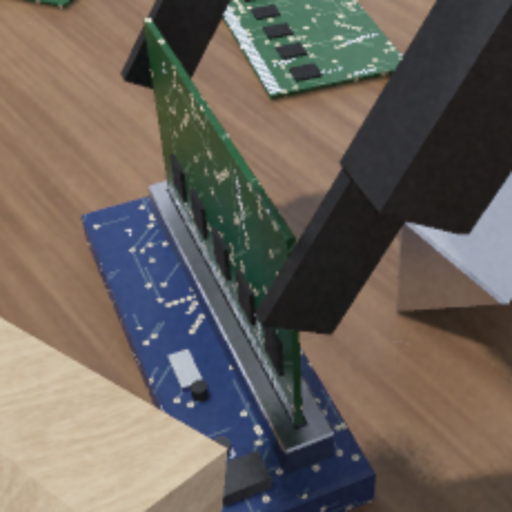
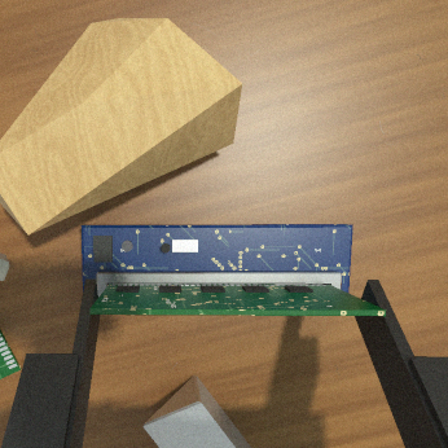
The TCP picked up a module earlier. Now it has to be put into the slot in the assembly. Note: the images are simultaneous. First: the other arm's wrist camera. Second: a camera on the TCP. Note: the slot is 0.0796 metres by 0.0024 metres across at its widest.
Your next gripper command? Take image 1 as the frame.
It's lined up and straight, so guide it straight in.
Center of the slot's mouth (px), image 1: (228, 292)
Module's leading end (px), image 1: (226, 291)
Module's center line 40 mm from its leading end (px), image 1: (211, 142)
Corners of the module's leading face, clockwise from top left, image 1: (170, 194), (176, 192), (299, 416), (291, 419)
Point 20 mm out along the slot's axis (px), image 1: (220, 222)
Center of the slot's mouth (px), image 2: (218, 287)
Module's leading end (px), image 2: (218, 286)
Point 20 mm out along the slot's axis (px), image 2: (224, 296)
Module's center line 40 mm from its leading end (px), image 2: (232, 307)
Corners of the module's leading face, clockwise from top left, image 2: (113, 284), (324, 284), (324, 289), (113, 288)
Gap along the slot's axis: 0.2 mm
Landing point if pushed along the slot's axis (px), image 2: (218, 286)
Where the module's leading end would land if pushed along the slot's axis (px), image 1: (226, 291)
